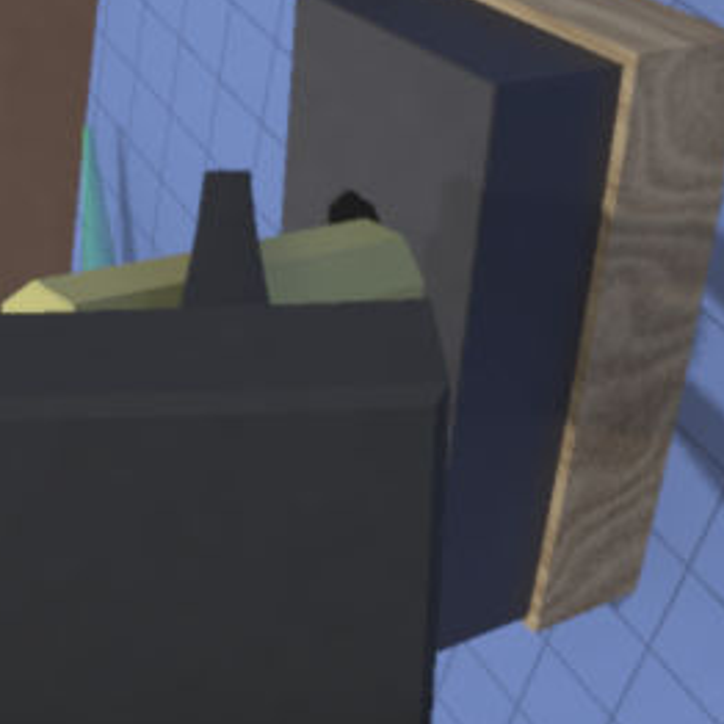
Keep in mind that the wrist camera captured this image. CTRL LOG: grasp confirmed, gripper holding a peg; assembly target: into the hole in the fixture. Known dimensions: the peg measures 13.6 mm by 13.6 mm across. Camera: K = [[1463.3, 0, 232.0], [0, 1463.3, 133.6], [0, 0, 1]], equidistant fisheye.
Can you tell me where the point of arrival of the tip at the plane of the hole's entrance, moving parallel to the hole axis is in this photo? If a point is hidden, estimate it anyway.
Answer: x=471, y=260

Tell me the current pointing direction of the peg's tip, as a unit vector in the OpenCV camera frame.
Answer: [0.70, -0.08, 0.71]

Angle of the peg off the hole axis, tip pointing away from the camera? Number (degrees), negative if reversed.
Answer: 17

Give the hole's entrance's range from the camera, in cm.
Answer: 19.4 cm

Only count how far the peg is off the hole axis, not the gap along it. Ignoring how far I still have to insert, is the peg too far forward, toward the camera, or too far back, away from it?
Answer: It's too far forward.

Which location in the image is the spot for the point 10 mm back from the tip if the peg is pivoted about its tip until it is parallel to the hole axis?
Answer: x=299, y=300

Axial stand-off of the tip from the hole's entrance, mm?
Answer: 14 mm

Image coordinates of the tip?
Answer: x=374, y=283

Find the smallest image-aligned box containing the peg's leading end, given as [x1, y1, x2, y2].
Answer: [327, 221, 424, 344]

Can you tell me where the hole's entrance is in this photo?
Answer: x=355, y=248
